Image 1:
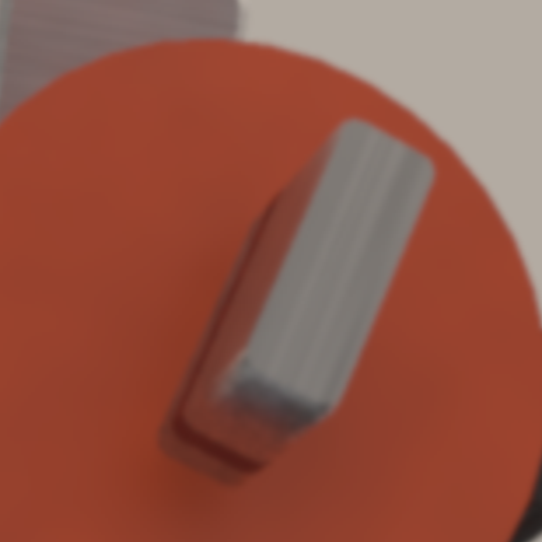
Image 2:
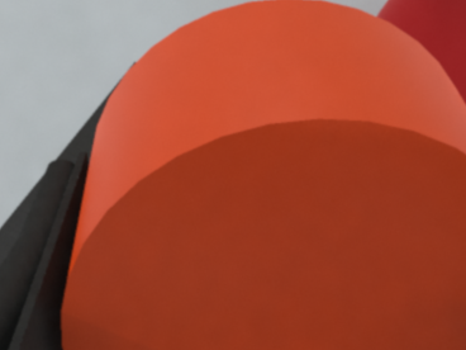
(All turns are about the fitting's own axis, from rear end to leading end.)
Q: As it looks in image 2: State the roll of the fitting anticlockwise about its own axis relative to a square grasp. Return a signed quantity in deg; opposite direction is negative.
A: 18
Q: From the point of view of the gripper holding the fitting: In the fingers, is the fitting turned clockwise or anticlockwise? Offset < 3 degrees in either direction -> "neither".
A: anticlockwise
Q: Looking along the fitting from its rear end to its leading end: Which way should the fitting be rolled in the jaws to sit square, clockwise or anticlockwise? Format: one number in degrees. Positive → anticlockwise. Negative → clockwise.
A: -18
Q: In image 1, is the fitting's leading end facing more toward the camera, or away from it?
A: toward
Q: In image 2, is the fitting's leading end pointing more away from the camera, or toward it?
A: away
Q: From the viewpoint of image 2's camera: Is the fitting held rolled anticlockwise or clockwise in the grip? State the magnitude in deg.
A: anticlockwise, 18 degrees
